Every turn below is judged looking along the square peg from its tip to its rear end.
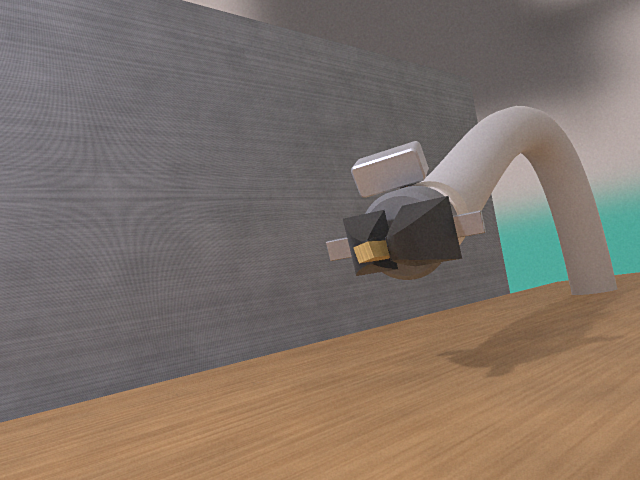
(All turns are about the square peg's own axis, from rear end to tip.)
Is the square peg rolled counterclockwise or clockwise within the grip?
Counterclockwise
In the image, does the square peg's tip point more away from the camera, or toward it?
Toward
